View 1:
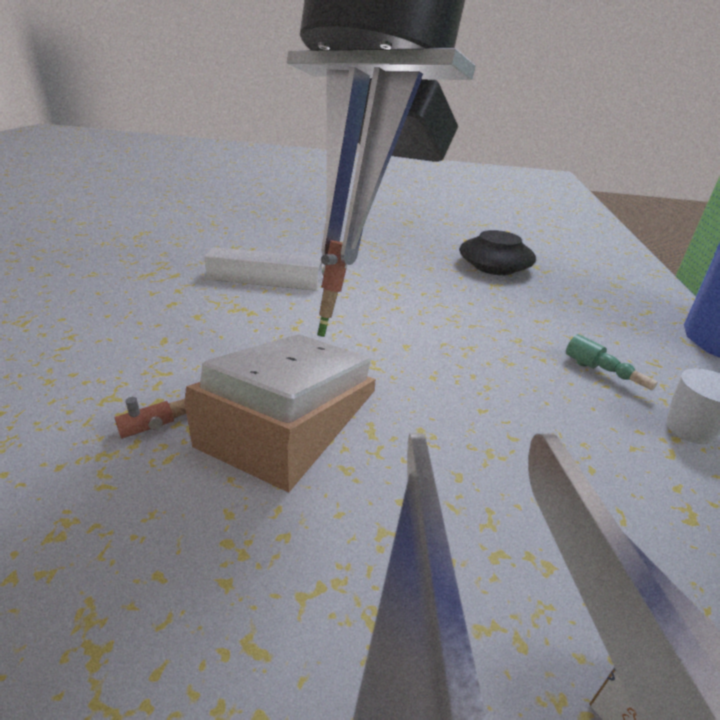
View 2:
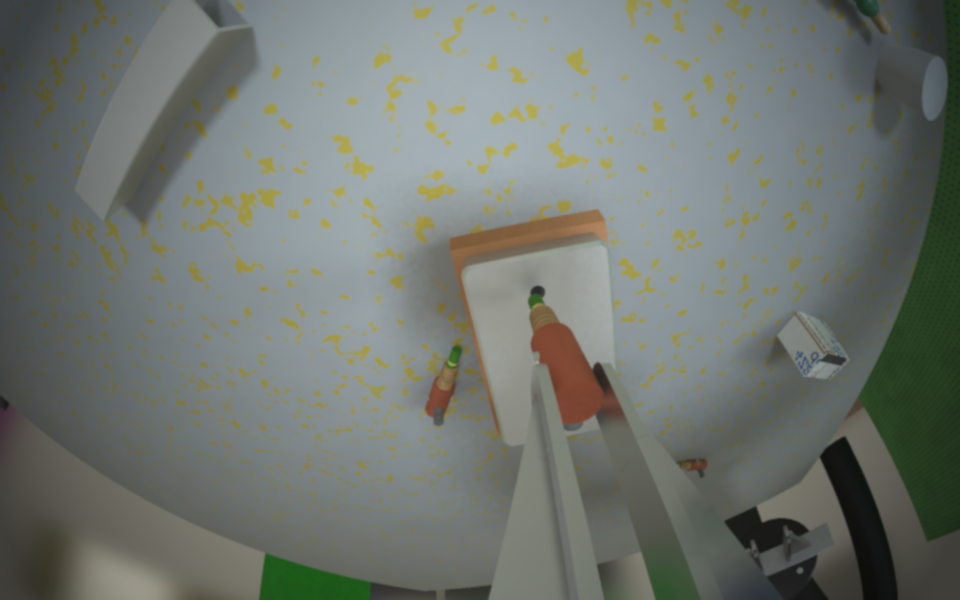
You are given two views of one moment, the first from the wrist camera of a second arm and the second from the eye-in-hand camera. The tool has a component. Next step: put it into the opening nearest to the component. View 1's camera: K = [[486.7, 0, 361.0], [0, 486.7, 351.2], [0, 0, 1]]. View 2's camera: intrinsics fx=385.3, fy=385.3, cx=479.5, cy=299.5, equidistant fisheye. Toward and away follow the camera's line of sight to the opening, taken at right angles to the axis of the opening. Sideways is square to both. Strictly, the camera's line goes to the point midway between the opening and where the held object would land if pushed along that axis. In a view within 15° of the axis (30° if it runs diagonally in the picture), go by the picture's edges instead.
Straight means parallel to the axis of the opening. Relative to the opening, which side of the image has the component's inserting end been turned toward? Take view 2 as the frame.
Left

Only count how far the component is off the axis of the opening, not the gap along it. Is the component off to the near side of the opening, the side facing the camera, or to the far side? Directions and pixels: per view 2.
near

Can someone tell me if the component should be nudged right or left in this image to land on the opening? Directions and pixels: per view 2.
It should be nudged right.

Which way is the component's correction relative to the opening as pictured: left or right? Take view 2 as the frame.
Right

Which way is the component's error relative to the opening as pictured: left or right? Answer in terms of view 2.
Left
